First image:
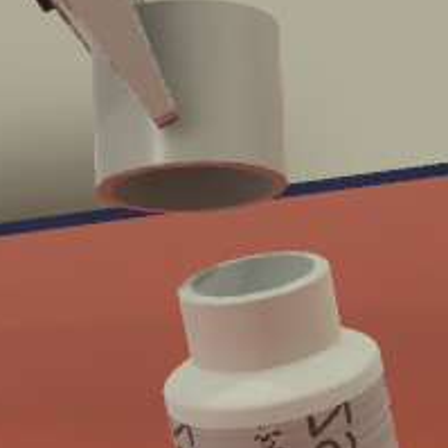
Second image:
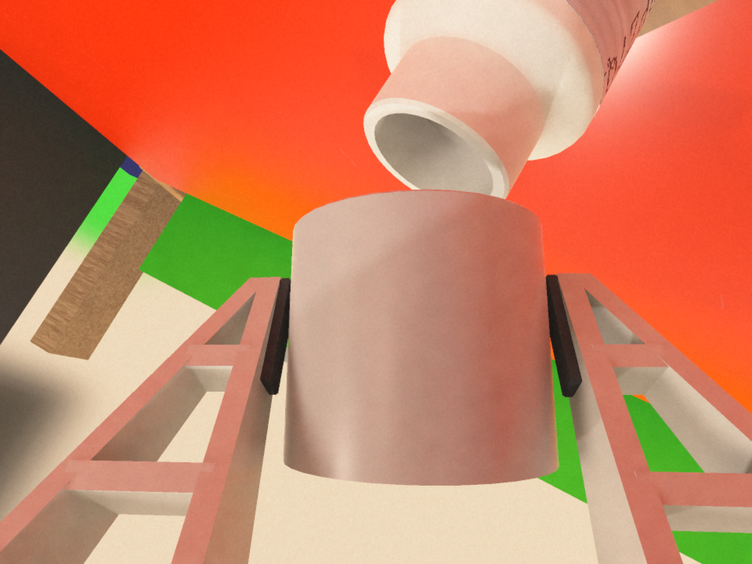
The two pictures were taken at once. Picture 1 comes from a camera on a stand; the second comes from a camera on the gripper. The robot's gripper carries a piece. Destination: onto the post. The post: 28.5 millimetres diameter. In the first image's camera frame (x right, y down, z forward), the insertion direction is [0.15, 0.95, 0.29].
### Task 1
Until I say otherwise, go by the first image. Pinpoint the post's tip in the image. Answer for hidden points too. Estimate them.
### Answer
x=252, y=275

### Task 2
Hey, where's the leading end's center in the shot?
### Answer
x=192, y=189

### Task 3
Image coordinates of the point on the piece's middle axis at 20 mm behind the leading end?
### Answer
x=188, y=86

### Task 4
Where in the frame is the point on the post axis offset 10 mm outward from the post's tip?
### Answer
x=242, y=224

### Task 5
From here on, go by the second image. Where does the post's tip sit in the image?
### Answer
x=431, y=162

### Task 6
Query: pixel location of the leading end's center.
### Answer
x=414, y=236

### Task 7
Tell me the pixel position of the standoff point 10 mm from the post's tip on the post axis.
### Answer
x=403, y=208

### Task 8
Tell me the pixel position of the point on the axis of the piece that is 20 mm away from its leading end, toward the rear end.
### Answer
x=416, y=374

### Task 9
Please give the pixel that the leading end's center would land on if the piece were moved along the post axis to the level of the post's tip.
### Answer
x=467, y=149

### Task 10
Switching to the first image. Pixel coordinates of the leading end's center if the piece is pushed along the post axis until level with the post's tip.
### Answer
x=209, y=273

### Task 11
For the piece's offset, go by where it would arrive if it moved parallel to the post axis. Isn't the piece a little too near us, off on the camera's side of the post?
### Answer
No

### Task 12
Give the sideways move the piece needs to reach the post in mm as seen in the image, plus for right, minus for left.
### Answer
+7.8 mm

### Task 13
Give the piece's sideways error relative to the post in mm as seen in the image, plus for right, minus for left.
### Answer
-7.8 mm

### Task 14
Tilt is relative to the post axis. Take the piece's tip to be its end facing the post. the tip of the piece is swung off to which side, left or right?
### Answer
left

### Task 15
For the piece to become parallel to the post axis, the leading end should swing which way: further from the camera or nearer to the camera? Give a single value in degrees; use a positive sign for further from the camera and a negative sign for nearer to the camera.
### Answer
+29
